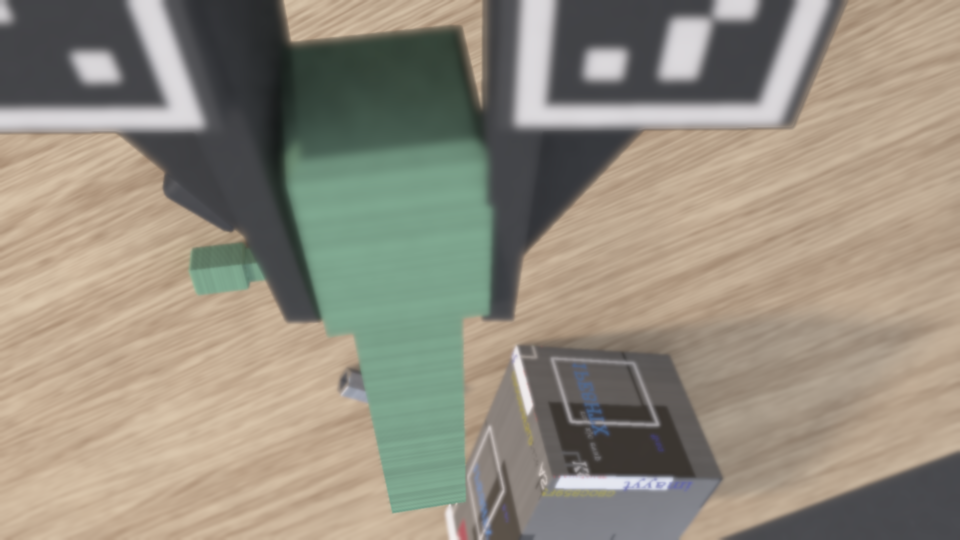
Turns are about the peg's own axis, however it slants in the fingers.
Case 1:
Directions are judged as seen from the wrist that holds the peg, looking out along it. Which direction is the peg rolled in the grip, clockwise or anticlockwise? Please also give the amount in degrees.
Anticlockwise, 9 degrees
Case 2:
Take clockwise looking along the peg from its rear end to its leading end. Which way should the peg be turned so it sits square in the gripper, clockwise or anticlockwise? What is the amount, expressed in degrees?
Clockwise, 9 degrees
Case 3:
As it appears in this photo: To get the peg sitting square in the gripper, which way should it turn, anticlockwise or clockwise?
Clockwise
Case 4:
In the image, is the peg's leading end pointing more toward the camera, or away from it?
Away
